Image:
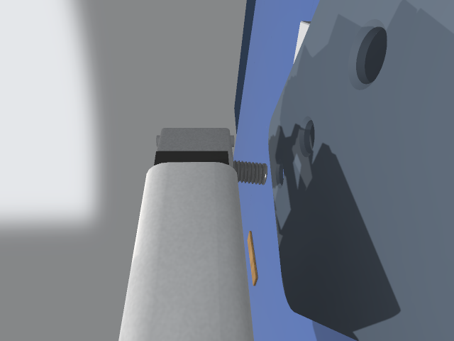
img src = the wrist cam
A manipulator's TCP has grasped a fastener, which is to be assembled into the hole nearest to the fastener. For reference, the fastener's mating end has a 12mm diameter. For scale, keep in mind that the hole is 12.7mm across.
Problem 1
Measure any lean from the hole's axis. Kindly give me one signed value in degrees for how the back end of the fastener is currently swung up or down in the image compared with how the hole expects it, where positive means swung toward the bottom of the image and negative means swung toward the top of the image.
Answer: -7°
